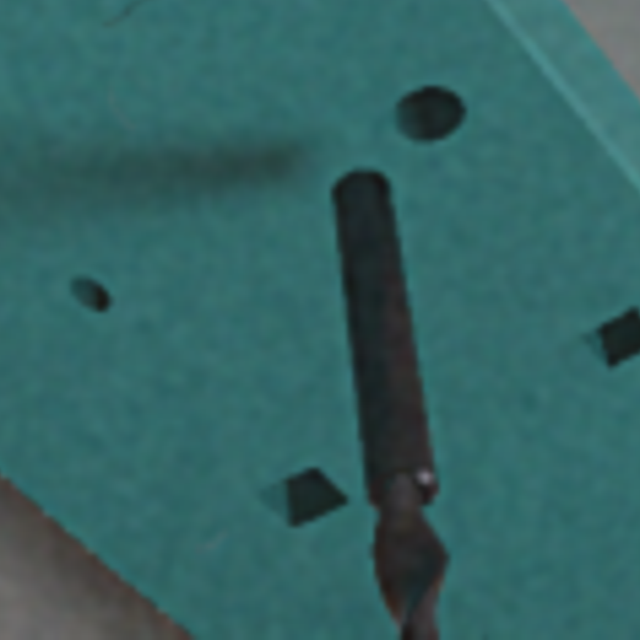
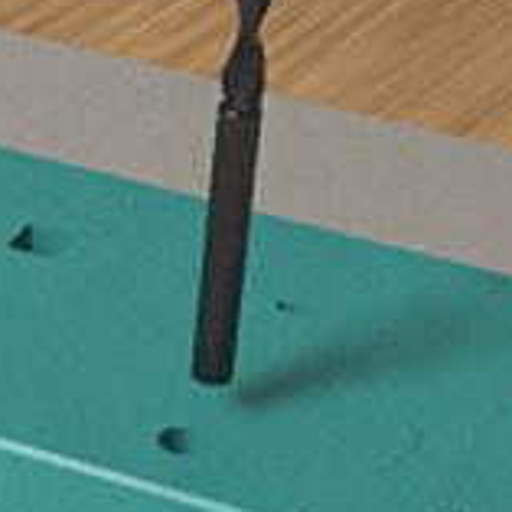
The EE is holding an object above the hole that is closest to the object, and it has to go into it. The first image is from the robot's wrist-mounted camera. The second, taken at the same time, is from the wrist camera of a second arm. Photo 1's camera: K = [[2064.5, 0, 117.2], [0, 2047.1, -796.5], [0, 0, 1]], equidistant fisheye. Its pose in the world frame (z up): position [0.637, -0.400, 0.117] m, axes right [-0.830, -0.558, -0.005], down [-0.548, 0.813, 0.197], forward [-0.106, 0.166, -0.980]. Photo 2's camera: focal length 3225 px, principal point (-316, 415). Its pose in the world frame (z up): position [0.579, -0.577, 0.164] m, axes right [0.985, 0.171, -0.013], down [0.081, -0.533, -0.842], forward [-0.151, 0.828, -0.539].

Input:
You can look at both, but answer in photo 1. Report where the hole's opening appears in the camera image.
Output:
(428, 114)
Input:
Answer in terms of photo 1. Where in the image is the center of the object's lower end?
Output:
(361, 188)
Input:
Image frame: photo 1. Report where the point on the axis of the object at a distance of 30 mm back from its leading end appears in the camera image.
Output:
(410, 555)
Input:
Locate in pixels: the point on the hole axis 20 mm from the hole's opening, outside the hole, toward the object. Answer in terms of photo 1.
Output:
(475, 332)
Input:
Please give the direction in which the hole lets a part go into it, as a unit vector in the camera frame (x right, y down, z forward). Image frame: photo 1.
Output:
[0.00, -0.20, 0.98]
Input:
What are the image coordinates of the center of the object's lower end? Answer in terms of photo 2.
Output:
(211, 378)
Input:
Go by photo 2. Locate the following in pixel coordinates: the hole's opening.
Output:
(183, 440)
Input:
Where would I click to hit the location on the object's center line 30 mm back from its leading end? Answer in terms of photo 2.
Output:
(245, 58)
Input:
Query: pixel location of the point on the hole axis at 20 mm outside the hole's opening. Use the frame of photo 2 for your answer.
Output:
(201, 232)
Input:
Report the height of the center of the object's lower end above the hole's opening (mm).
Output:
3 mm
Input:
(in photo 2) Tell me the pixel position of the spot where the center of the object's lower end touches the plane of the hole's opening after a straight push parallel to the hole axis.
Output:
(208, 412)
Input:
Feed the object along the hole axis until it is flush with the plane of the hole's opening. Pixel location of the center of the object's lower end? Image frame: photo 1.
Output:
(355, 154)
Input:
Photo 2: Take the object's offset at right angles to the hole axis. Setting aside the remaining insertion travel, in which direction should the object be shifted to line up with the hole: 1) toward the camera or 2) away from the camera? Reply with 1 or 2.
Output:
1
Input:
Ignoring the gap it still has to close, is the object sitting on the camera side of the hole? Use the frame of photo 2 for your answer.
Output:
No
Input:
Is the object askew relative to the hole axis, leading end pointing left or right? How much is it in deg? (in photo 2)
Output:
left, 1 degree
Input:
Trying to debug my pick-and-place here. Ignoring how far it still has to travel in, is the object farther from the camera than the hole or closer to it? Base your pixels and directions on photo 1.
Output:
Farther
